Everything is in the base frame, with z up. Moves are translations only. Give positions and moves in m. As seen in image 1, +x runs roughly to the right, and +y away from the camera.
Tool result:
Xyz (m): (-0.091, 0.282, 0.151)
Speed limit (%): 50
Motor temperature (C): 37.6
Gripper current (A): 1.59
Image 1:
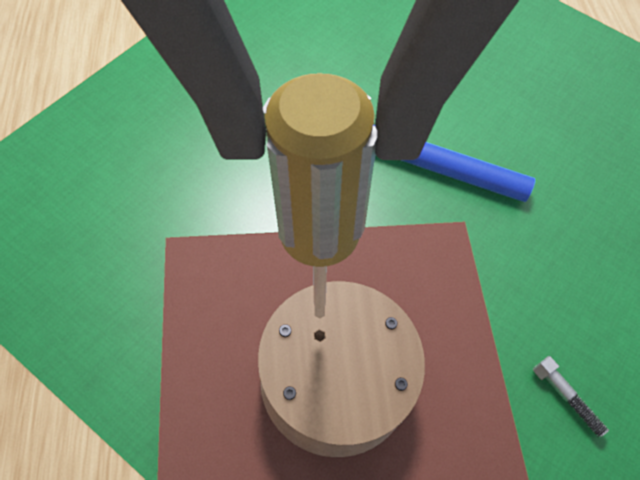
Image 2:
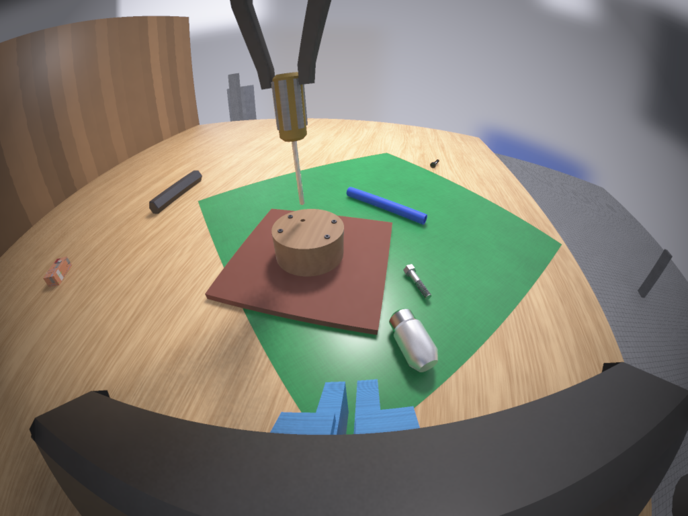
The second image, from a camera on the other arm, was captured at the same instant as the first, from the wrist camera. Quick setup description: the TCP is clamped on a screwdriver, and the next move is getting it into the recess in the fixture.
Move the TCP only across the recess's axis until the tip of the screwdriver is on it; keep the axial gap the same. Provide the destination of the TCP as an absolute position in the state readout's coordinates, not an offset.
(-0.090, 0.279, 0.151)

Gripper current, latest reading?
1.59 A
